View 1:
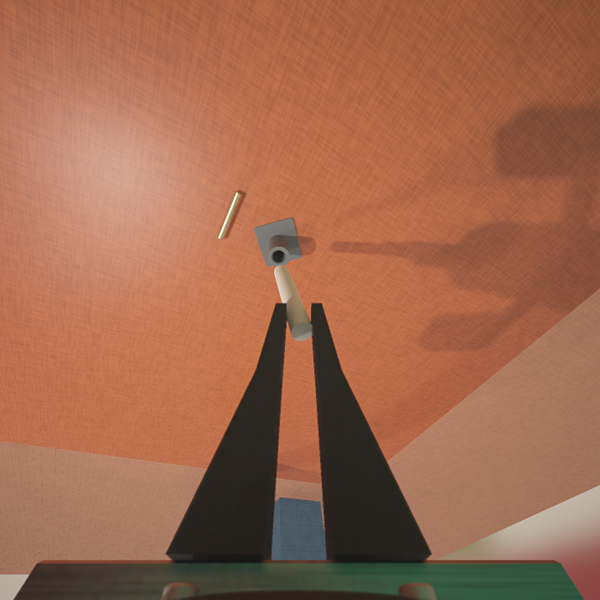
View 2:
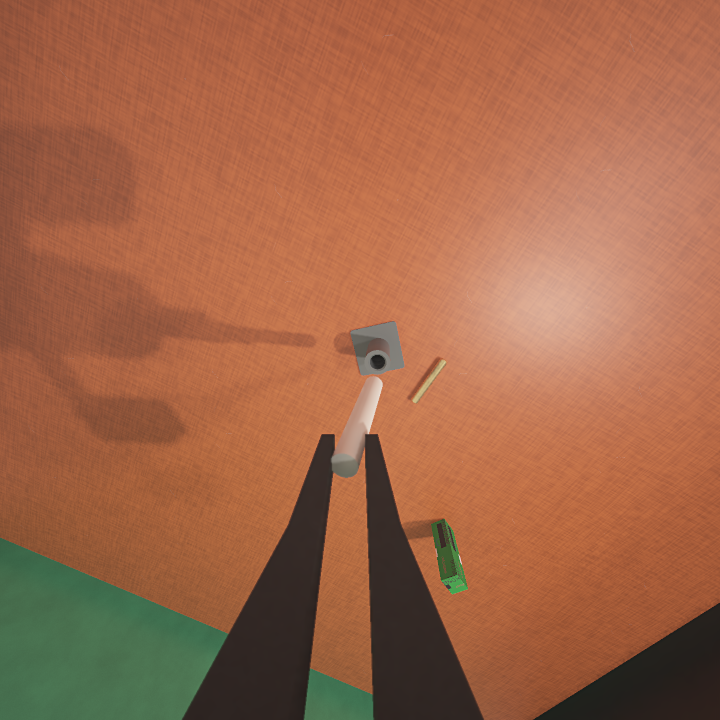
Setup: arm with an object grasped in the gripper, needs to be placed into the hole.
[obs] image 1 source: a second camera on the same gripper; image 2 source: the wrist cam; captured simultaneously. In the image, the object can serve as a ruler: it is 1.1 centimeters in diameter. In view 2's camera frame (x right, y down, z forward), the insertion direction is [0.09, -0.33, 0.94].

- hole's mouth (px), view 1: [278, 257]
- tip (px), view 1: [281, 271]
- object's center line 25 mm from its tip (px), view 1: [286, 286]
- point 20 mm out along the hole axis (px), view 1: [279, 265]
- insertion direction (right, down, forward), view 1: [-0.09, -0.52, 0.85]
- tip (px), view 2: [373, 384]
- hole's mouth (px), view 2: [377, 362]
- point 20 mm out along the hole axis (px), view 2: [376, 371]
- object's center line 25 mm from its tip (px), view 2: [366, 402]
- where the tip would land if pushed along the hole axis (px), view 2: [375, 365]
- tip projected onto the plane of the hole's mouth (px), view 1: [280, 255]
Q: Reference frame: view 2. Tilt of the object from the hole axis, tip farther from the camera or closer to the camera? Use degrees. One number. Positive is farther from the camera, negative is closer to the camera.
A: -1.5
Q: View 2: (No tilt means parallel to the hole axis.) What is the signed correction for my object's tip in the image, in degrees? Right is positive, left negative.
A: -5.9°
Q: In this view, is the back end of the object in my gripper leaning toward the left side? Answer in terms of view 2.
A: Yes
